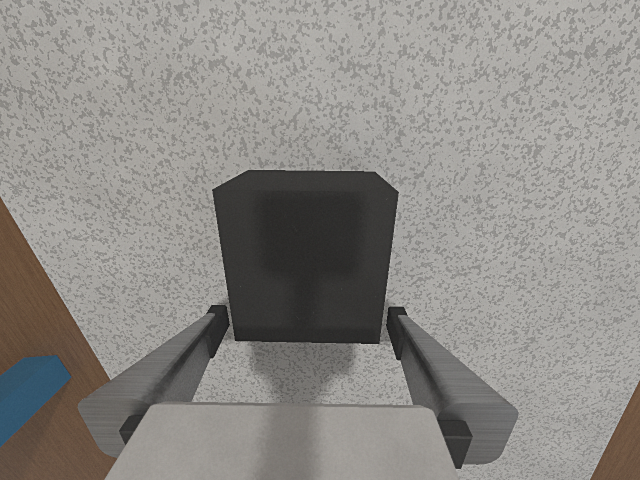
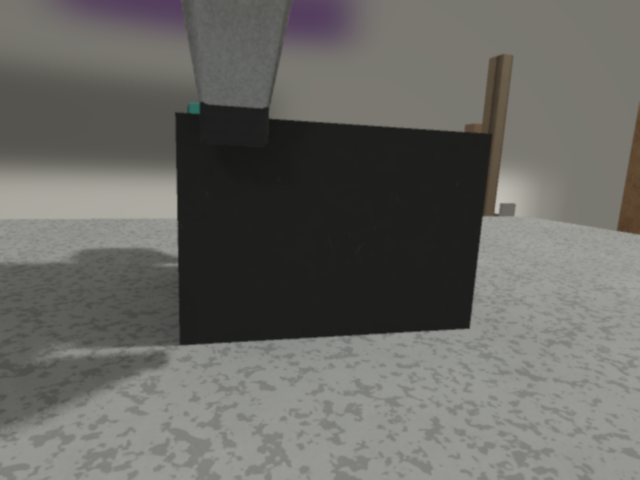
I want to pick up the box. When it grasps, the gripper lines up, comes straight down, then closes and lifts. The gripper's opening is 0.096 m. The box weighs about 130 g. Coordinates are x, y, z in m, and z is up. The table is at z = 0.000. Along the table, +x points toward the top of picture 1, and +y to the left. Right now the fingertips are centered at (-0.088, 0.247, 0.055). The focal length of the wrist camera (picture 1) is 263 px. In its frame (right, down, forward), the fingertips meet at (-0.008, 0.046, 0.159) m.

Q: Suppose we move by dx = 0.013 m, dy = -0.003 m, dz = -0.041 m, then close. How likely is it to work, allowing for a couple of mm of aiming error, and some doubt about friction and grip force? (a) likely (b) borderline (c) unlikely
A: b

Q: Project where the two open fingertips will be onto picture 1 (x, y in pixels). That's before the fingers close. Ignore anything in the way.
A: (249, 264) and (380, 265)

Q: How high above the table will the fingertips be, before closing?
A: 0.015 m

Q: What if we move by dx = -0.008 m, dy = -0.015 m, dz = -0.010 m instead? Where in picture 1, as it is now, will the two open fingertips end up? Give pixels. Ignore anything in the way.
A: (257, 315) and (404, 316)

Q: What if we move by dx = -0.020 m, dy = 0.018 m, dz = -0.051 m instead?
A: (231, 293) and (348, 294)

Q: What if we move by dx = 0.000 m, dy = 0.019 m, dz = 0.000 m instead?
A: (198, 314) and (355, 316)

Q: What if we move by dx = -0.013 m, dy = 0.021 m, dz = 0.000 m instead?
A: (199, 332) and (351, 333)

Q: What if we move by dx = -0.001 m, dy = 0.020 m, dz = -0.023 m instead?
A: (212, 294) and (350, 295)

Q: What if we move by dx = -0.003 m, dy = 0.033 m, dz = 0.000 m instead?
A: (176, 318) and (332, 319)

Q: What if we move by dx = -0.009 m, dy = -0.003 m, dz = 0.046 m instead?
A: (205, 397) and (414, 400)

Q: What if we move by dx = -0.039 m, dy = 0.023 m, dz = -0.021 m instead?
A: (214, 339) and (344, 340)
